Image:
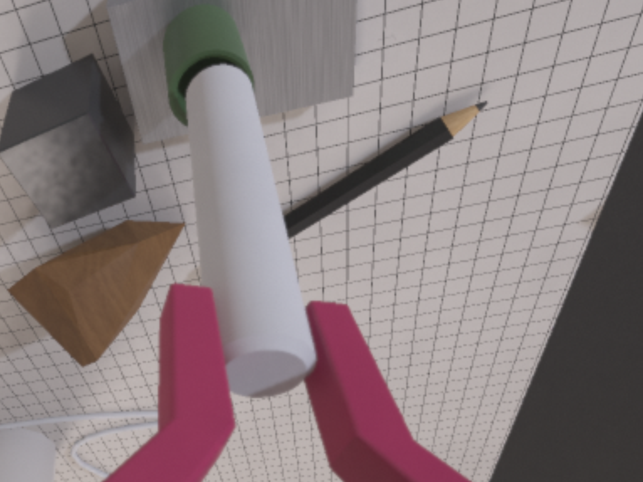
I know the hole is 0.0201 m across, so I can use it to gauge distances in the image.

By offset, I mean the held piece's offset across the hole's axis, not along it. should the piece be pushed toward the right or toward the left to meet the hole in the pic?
toward the left
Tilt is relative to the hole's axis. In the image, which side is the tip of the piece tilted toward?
Right
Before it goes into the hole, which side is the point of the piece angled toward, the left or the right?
It's angled toward the right.
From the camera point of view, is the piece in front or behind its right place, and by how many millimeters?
In front, 3.3 mm
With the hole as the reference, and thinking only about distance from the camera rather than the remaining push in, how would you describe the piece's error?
Closer to the camera than the target
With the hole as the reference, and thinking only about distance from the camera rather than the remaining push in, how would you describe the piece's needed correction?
Further from the camera
